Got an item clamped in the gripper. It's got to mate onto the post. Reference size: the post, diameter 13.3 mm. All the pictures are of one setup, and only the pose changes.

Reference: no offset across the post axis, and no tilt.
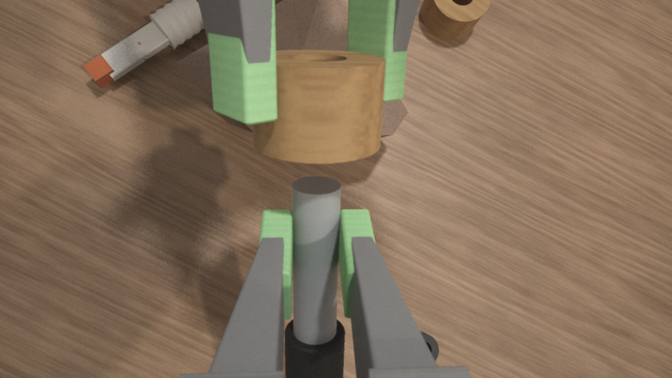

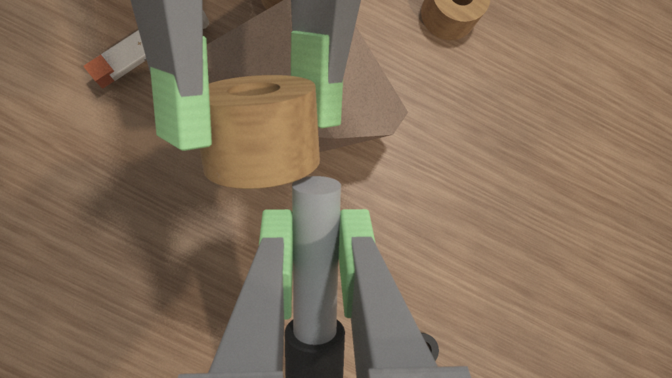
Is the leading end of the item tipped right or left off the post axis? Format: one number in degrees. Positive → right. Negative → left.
4
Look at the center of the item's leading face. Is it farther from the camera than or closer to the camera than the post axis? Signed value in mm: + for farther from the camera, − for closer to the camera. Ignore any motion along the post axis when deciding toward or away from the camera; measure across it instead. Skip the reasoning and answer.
11.2
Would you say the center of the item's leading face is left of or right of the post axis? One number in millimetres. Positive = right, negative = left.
-14.9
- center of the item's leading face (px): (262, 164)
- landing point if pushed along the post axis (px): (262, 171)

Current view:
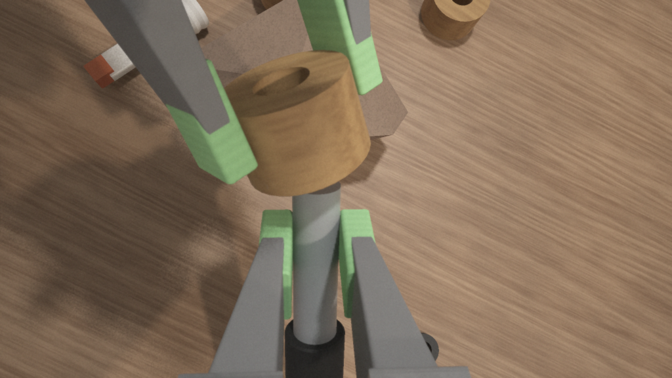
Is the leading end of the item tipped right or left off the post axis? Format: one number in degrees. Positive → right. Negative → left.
18
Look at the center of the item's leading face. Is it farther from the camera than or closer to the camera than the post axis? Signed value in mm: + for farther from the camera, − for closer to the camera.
-1.7
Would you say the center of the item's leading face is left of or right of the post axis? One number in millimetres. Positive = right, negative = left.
-2.0
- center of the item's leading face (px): (309, 157)
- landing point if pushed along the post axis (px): (309, 187)

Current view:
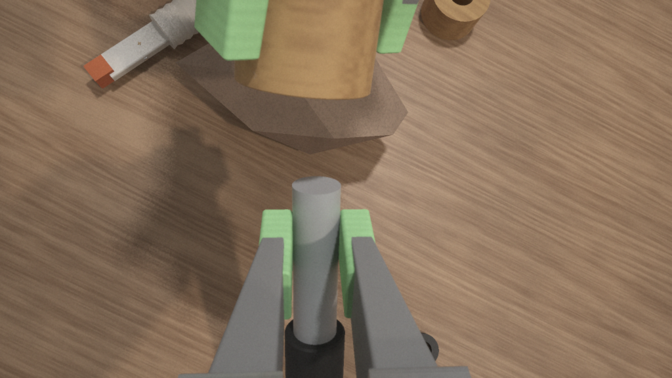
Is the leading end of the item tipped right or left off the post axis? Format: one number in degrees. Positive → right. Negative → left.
-5
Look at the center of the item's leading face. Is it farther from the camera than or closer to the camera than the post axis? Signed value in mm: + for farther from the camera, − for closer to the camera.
-2.5
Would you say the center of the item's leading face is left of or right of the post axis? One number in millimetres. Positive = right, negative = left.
-3.6
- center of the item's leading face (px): (303, 85)
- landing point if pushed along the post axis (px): (303, 188)

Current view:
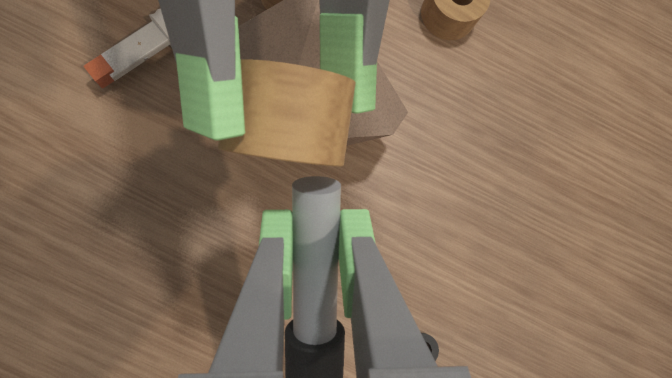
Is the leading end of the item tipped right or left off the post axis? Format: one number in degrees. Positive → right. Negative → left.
-8
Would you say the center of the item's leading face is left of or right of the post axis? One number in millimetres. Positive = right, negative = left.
-9.3
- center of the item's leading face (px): (281, 157)
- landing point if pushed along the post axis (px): (282, 184)

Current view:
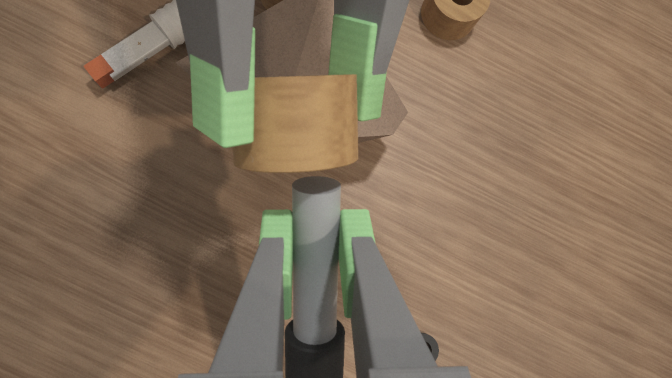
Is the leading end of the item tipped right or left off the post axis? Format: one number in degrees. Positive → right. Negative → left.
3
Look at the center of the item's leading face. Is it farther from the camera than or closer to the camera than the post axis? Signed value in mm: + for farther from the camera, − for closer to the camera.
1.1
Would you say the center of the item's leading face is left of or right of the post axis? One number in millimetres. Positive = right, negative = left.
-5.4
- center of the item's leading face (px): (296, 160)
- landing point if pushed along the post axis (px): (296, 183)

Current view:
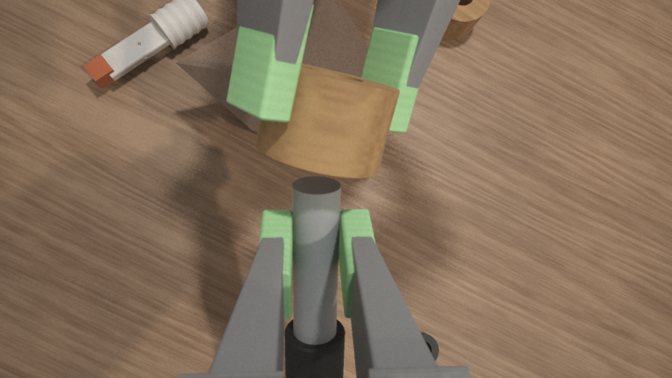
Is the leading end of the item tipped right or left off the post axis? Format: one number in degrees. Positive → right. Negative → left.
-12
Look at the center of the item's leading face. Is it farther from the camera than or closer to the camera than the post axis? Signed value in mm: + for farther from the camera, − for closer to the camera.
-0.1
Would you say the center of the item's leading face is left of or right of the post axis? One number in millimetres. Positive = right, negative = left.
0.1
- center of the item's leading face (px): (317, 157)
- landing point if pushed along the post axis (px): (316, 185)

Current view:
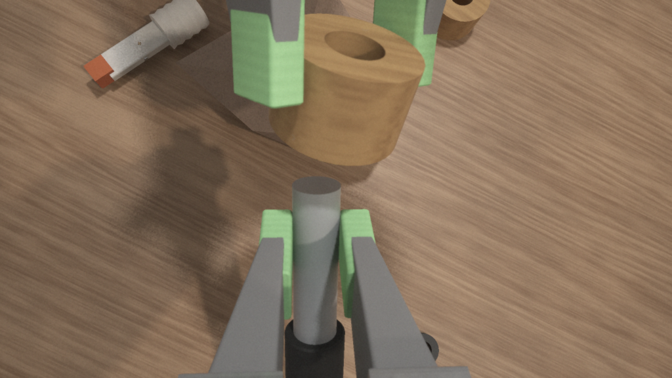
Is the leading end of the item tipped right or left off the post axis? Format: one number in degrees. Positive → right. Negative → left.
-12
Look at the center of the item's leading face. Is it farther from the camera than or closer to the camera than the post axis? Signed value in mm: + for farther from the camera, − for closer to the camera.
-2.0
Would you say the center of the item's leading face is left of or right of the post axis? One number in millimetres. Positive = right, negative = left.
4.1
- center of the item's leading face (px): (333, 125)
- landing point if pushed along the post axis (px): (331, 188)
